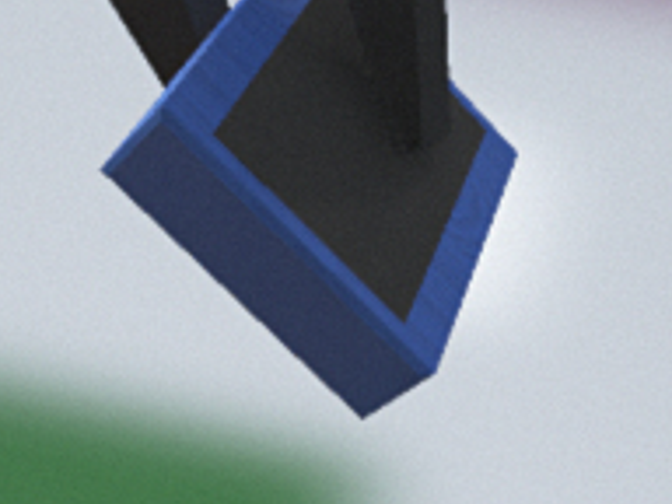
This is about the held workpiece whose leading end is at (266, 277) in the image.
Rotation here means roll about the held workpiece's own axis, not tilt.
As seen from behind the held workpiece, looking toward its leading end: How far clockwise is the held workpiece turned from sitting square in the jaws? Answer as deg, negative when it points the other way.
19

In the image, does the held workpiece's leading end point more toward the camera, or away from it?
Toward

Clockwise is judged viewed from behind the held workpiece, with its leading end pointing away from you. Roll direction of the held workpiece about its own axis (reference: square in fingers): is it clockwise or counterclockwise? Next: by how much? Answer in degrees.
19 degrees clockwise
